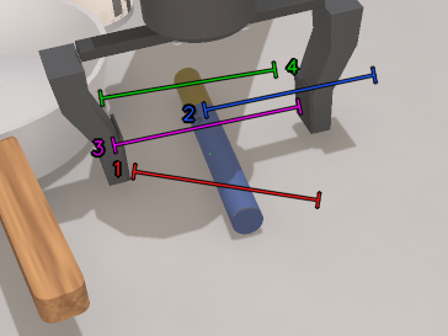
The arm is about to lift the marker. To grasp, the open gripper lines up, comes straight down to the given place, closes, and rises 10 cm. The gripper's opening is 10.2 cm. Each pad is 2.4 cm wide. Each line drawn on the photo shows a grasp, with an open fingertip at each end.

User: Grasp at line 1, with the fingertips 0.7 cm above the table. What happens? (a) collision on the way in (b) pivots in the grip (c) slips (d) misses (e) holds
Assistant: e
